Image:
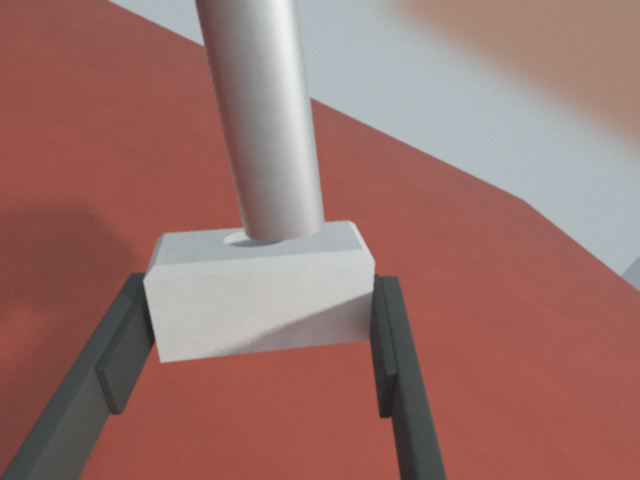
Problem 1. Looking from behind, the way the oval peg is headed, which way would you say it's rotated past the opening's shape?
Clockwise.
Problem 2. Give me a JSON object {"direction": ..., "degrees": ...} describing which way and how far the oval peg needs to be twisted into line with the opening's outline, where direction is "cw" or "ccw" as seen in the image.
{"direction": "ccw", "degrees": 10}
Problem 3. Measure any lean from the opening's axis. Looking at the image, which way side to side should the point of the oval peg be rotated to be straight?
Left
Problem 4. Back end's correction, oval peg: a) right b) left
a
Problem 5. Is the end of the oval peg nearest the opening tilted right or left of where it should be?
right
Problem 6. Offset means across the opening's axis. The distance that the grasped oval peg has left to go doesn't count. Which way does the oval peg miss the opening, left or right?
right
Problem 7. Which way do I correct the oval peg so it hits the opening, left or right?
left
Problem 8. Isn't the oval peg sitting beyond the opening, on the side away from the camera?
No
